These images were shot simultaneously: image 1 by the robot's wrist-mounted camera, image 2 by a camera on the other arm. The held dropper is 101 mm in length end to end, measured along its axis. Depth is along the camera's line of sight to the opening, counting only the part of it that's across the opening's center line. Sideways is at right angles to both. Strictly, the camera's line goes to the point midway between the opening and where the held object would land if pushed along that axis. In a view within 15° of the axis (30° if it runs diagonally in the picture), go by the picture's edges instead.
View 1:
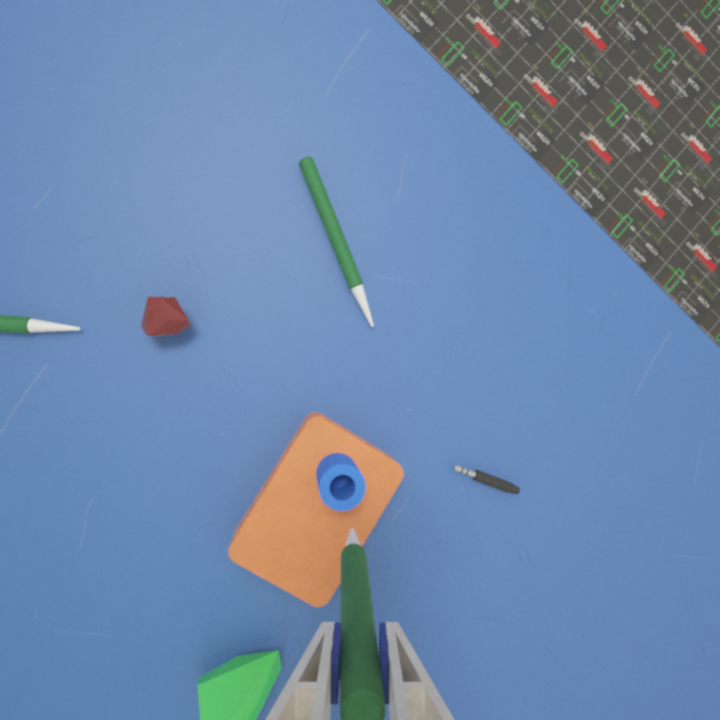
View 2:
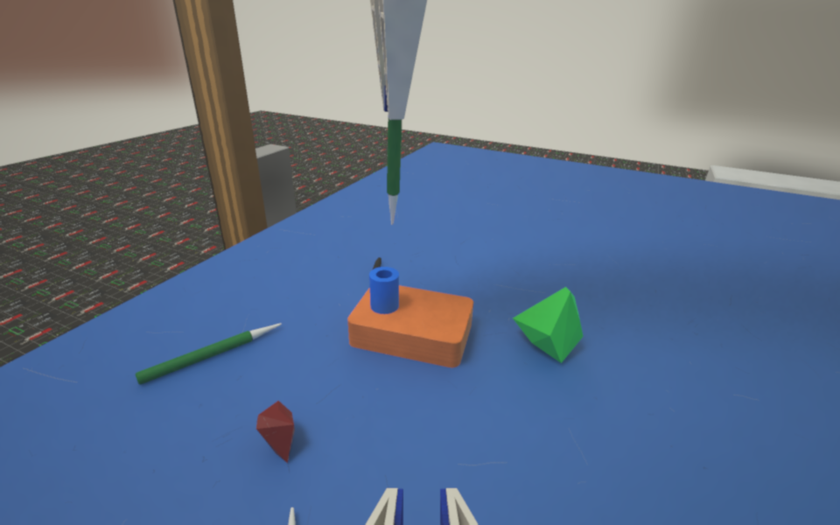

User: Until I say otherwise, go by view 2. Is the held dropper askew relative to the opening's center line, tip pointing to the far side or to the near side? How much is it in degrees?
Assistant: far side, 5.7°
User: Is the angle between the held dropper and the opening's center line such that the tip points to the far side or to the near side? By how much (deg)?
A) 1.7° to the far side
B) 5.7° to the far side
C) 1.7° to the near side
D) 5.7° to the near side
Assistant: B
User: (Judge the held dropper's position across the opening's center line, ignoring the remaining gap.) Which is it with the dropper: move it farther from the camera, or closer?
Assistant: Move it closer to the camera, 0.9 mm.
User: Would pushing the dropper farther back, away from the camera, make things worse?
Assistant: Yes
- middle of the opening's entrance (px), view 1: (342, 487)
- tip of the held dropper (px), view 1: (352, 530)
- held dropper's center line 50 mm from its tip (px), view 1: (355, 589)
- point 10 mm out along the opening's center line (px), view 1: (344, 493)
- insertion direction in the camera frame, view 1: [-0.14, 0.00, 0.99]
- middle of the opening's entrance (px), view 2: (384, 274)
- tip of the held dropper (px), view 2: (392, 224)
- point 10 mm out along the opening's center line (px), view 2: (384, 262)
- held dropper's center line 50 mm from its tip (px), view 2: (394, 157)
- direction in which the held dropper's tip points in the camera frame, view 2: [-0.06, 0.83, 0.56]
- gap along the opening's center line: 40.8 mm
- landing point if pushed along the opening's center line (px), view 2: (392, 273)
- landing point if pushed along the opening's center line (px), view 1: (341, 501)
